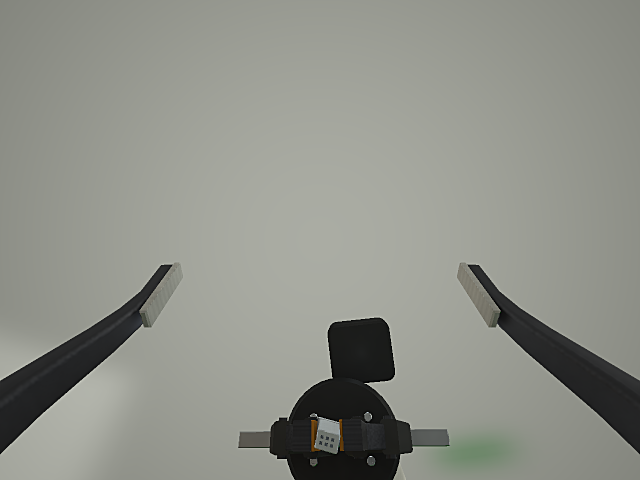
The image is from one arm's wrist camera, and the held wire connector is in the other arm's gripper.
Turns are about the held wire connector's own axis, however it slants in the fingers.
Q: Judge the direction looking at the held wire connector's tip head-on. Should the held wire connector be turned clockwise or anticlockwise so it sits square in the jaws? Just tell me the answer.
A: Anticlockwise
